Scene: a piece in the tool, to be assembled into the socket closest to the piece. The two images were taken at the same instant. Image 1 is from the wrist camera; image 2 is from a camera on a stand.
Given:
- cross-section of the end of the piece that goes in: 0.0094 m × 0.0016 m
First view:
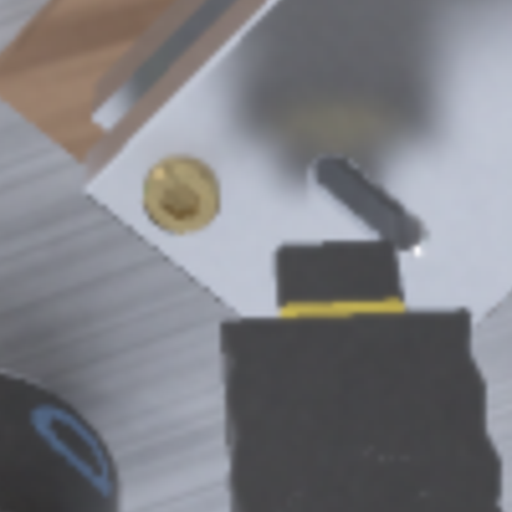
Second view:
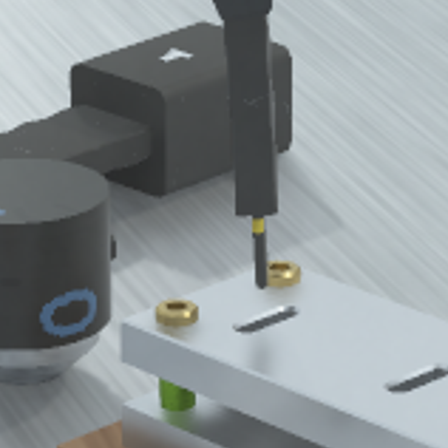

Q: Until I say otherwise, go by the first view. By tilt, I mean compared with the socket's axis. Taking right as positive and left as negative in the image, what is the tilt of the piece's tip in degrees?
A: -2.5°
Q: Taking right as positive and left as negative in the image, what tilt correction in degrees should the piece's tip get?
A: 2.5°
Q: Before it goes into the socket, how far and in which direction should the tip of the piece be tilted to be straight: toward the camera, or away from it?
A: 3.2° away from the camera
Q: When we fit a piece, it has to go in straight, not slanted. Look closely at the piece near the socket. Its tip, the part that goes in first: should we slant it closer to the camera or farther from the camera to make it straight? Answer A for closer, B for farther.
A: B
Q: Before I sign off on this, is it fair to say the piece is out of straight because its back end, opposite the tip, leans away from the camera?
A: Yes
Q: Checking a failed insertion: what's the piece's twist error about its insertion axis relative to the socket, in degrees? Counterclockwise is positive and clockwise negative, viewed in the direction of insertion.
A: 44.5°
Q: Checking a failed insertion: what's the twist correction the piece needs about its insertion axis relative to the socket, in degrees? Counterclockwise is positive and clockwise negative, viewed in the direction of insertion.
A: -44.5°
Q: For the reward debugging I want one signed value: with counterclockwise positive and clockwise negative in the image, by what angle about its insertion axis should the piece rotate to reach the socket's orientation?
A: -44.5°
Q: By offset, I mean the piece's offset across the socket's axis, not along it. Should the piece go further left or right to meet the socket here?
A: right
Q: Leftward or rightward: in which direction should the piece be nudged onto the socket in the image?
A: Rightward
